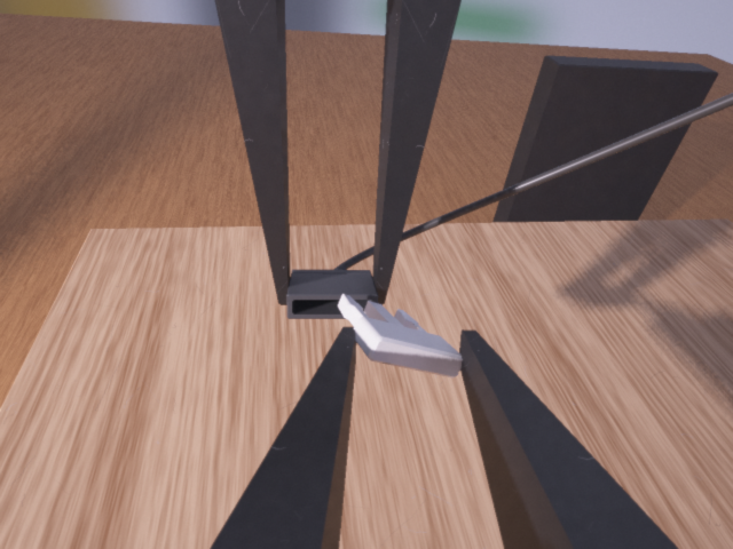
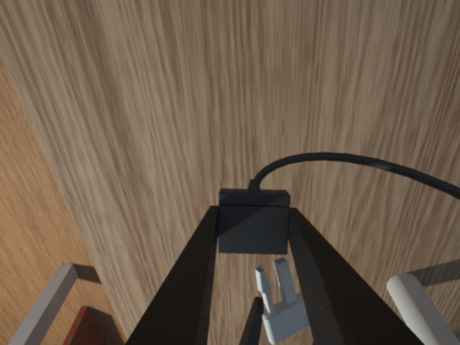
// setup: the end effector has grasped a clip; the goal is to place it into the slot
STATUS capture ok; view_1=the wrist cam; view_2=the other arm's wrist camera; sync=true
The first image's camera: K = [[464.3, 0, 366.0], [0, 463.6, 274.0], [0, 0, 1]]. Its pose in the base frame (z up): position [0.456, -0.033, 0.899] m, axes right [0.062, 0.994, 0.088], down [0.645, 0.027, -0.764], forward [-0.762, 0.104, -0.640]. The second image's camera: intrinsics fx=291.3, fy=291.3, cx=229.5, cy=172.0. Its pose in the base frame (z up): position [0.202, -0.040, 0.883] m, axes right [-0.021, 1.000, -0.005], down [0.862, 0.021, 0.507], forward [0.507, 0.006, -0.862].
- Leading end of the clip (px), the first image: x=371, y=308
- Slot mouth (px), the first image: x=332, y=307
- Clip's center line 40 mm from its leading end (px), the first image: x=416, y=356
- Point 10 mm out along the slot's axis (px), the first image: x=333, y=317
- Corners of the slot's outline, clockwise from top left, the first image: x=291, y=299, x=373, y=299, x=372, y=314, x=292, y=314
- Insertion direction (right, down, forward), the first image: [-0.09, -0.33, 0.94]
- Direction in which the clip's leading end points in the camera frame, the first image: [-0.36, -0.32, 0.88]
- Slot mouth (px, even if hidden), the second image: x=251, y=249
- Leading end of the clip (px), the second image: x=280, y=260
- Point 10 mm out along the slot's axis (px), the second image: x=251, y=266
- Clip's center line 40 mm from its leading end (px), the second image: x=295, y=324
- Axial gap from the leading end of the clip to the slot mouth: 5 mm
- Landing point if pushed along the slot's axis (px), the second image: x=280, y=251
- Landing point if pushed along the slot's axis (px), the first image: x=370, y=303
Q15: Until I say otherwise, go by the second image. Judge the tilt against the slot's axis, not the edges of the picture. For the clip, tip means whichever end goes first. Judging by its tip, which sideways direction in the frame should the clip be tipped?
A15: Right
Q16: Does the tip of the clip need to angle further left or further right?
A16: Further right
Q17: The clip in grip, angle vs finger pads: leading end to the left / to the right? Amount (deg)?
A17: Left, 23 deg
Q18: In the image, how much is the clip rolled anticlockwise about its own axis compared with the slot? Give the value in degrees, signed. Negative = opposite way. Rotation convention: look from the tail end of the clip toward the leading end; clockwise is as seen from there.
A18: -21
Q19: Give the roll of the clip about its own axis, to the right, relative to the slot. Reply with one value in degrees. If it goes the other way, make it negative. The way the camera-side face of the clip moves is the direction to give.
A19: 21
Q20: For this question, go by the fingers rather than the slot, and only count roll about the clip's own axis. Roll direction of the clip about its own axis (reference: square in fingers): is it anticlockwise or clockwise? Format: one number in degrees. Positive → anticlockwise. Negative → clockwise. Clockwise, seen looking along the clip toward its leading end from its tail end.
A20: -23
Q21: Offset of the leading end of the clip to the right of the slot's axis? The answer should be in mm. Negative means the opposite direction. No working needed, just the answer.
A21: 16
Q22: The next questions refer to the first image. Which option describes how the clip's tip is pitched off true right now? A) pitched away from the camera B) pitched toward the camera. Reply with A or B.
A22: B
